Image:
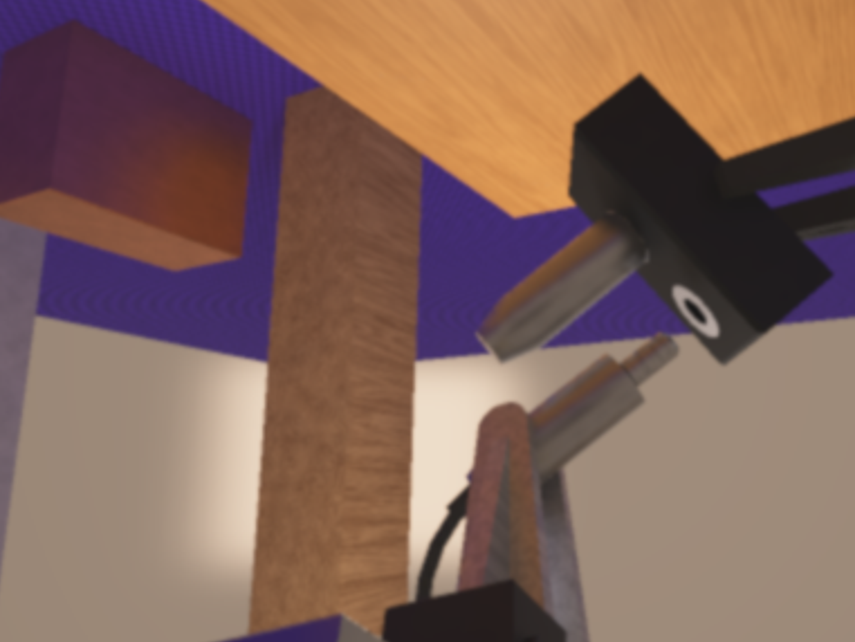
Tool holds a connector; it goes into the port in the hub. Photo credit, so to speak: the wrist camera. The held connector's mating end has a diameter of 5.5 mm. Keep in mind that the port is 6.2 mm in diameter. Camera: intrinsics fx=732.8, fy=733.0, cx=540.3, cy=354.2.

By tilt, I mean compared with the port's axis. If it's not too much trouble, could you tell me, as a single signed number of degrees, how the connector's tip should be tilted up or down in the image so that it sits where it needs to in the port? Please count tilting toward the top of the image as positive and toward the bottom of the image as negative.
+2°
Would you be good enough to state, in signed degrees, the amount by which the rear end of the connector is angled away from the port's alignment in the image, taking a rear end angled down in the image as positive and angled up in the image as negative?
-2°
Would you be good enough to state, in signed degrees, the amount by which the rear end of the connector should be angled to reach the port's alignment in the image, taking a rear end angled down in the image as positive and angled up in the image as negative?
+2°
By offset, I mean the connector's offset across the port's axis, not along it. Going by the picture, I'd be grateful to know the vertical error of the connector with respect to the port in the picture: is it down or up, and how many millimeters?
Down, 1.4 mm
